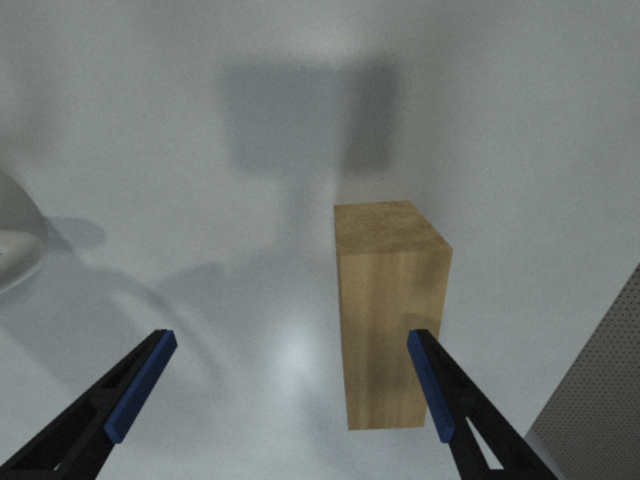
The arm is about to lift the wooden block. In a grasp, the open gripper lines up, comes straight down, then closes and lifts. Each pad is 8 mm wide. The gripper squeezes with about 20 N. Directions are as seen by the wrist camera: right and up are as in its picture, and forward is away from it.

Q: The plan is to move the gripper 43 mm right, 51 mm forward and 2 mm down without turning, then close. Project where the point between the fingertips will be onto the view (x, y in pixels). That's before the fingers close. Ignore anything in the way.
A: (380, 306)

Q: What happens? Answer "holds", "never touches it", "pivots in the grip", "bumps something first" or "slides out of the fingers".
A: holds
